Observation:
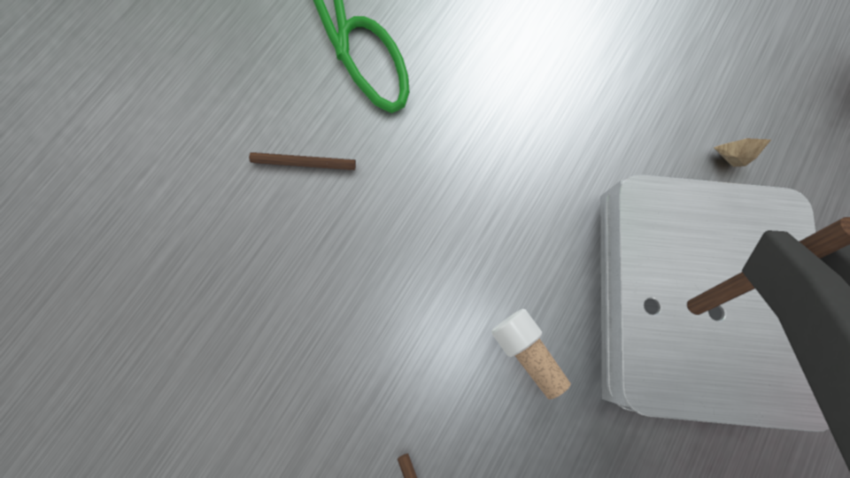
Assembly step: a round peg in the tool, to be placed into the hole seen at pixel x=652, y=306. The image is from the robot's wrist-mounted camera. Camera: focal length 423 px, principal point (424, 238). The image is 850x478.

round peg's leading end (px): (694, 307)
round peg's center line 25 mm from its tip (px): (741, 283)
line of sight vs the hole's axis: 30°
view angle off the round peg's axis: 41°
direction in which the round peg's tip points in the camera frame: [-0.08, 0.47, 0.88]
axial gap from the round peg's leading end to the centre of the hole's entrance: 52.1 mm
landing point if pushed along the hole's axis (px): (629, 314)
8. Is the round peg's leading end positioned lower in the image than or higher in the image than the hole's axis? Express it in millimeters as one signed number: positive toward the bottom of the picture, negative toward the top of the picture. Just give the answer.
2.6
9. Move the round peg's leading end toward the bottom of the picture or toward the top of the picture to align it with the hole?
up
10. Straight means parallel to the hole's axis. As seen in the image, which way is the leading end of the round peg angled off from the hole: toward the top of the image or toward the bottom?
bottom
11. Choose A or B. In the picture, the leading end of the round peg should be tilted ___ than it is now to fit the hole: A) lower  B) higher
B
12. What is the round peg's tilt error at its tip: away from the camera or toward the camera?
The tip is off by 5° toward the camera.
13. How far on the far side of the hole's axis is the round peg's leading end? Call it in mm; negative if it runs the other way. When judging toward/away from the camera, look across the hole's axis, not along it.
-12.8
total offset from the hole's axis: 13.1 mm
